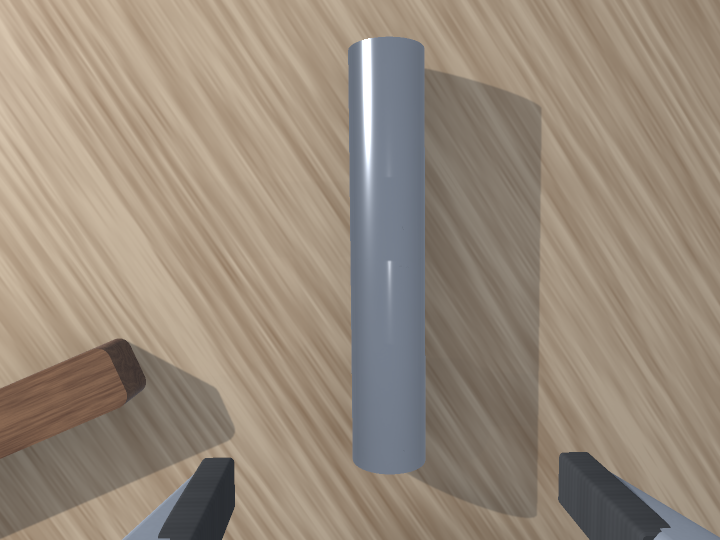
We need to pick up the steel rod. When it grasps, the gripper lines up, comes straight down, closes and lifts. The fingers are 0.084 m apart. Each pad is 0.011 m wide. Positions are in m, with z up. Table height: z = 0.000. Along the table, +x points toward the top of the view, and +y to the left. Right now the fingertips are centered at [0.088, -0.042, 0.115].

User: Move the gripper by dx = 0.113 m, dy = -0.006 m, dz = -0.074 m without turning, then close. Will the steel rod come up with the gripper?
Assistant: No.

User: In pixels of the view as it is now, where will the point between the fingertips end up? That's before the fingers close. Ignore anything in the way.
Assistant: [393, 103]

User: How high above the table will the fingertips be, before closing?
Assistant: 0.042 m

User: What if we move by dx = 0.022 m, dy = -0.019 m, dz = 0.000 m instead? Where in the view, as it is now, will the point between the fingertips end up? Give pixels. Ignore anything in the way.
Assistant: [472, 396]

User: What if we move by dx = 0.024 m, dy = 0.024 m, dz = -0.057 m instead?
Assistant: [316, 346]

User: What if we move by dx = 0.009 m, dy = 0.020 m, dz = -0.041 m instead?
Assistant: [324, 400]

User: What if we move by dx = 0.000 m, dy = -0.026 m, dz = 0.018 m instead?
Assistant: [518, 513]

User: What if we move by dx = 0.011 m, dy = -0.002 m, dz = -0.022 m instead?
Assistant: [397, 409]

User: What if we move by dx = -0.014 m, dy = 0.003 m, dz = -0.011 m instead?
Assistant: [382, 509]

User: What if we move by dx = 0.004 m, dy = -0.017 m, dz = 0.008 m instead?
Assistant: [470, 476]
